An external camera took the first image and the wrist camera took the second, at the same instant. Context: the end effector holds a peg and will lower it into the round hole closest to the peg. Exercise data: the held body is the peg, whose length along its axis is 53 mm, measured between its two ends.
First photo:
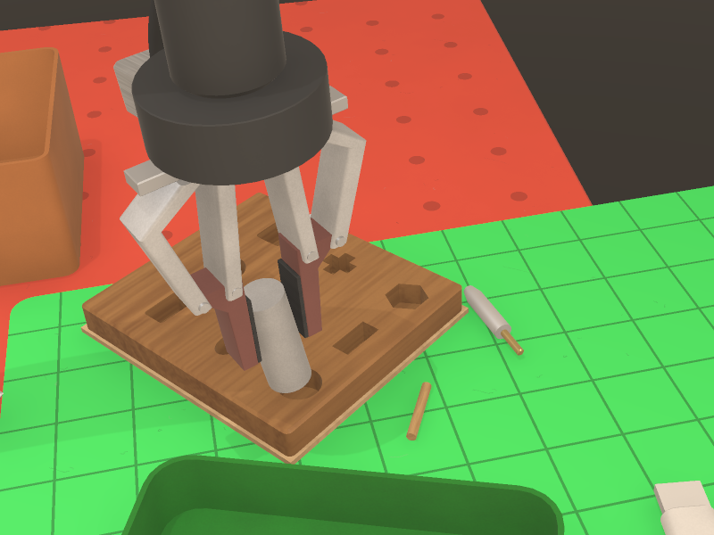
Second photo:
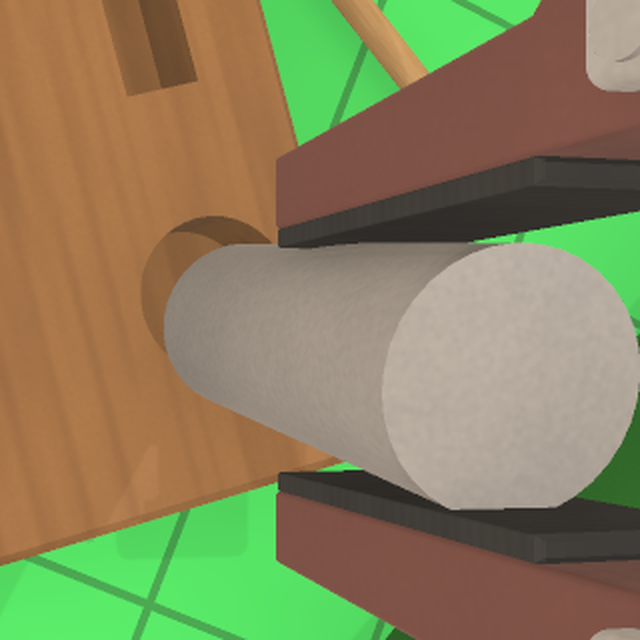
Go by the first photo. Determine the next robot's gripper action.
Tilt the peg's rear end 9 degrees to the right and 3 degrees further from the camera, pivoting on its tip. Shift the peg 4.1 mm to the right and 2.4 mm further from the camera. Then push it straight in.
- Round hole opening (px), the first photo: (299, 383)
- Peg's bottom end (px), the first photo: (289, 376)
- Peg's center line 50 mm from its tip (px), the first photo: (262, 299)
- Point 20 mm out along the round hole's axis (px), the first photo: (295, 352)
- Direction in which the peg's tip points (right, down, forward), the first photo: [0.19, 0.73, 0.65]
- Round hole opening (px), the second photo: (217, 295)
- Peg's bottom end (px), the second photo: (242, 325)
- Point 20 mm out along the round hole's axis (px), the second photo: (283, 276)
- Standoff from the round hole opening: 7.7 mm
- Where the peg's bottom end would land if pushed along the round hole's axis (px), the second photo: (219, 329)
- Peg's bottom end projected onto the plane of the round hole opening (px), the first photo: (291, 387)
